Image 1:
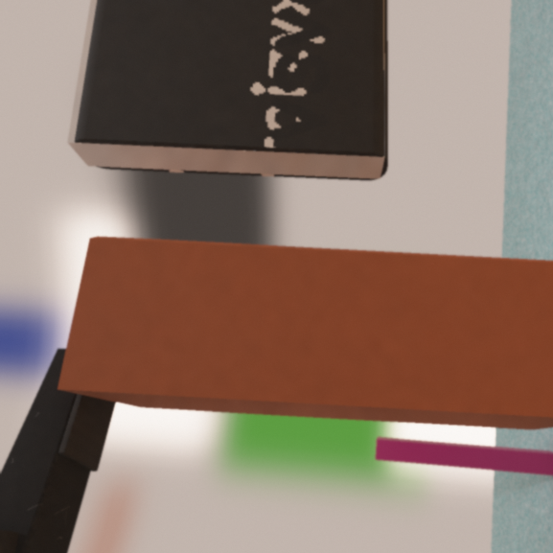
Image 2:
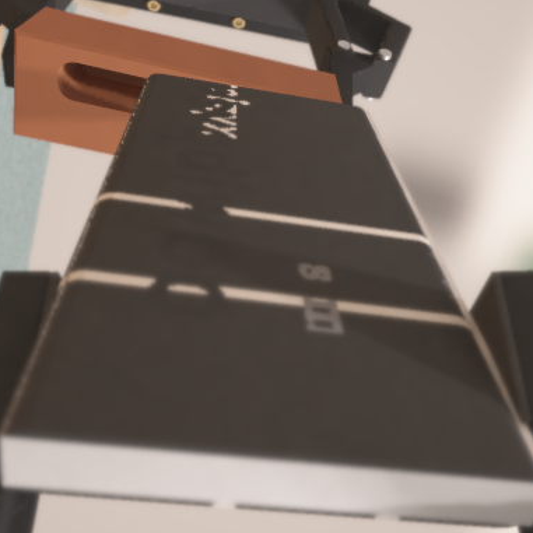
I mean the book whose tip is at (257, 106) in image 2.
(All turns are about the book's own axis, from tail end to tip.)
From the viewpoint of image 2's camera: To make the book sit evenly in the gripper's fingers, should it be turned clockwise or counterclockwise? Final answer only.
Counterclockwise
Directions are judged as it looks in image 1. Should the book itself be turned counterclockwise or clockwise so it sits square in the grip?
Clockwise
